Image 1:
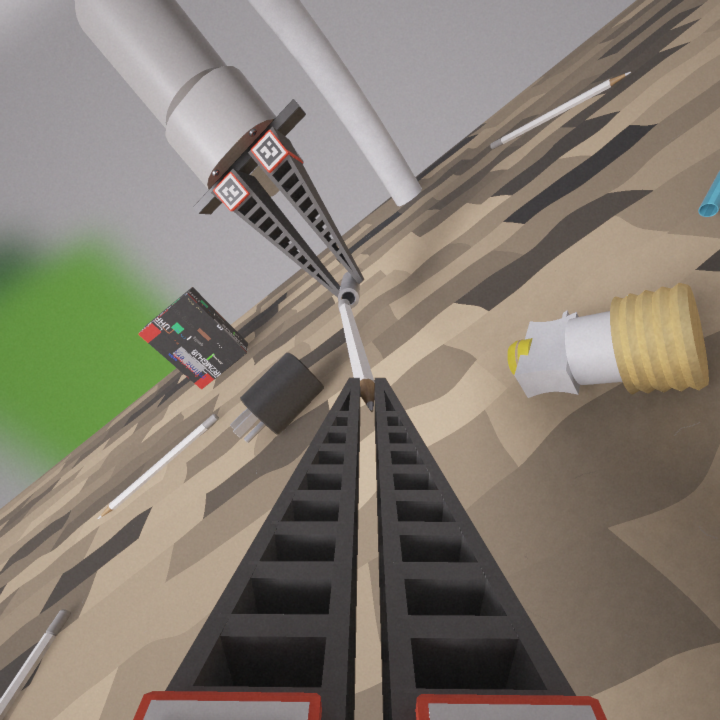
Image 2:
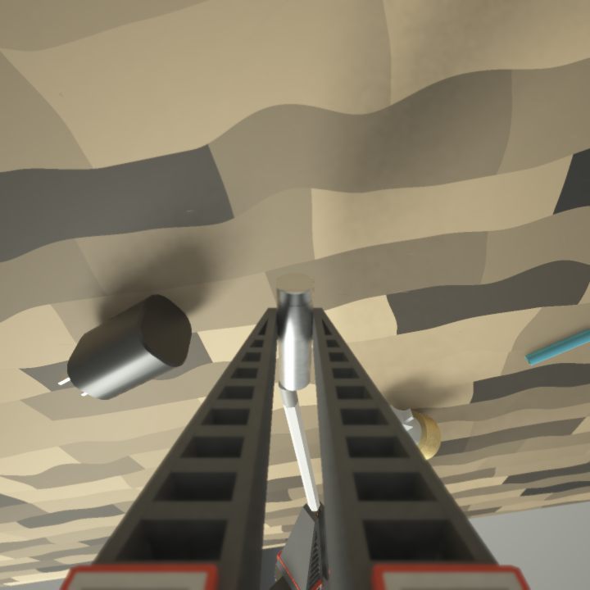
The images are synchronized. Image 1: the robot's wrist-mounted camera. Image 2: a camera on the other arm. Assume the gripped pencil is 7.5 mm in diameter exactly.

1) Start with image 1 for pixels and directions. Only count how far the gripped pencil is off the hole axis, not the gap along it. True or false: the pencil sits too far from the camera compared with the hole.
True

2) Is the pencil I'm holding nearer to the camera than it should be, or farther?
It's farther than it should be.

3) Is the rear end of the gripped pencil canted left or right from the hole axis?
right

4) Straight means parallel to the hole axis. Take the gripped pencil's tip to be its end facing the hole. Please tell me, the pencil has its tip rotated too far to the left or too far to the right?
Too far to the left.
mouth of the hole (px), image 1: (348, 298)
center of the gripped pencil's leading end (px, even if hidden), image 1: (344, 304)
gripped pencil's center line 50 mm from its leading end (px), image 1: (349, 325)
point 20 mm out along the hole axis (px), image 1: (347, 308)
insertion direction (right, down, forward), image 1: [0.01, -0.42, 0.91]
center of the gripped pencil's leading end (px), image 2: (286, 381)
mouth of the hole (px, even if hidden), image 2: (294, 377)
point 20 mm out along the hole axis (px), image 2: (294, 406)
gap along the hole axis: 2.9 mm
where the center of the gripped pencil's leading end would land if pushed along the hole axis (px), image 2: (285, 377)
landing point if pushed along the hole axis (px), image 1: (344, 302)
